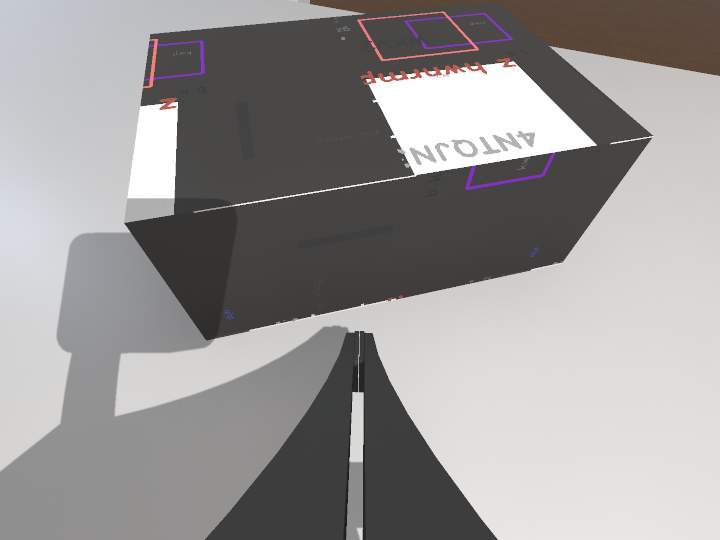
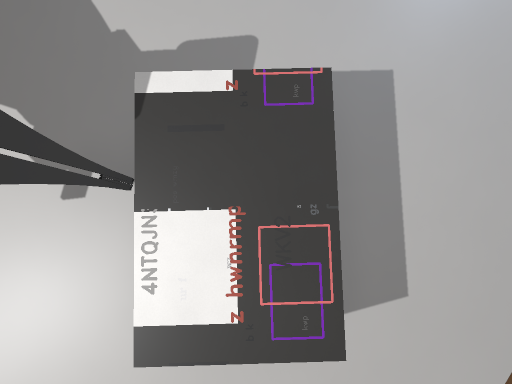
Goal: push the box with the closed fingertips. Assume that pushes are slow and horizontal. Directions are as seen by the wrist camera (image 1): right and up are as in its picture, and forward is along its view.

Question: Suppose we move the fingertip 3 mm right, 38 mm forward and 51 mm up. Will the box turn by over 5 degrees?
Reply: No

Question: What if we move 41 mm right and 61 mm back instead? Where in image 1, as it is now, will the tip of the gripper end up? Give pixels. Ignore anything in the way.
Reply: (561, 403)

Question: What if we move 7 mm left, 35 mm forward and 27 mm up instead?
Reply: (343, 270)

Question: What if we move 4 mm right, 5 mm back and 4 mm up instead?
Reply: (369, 335)
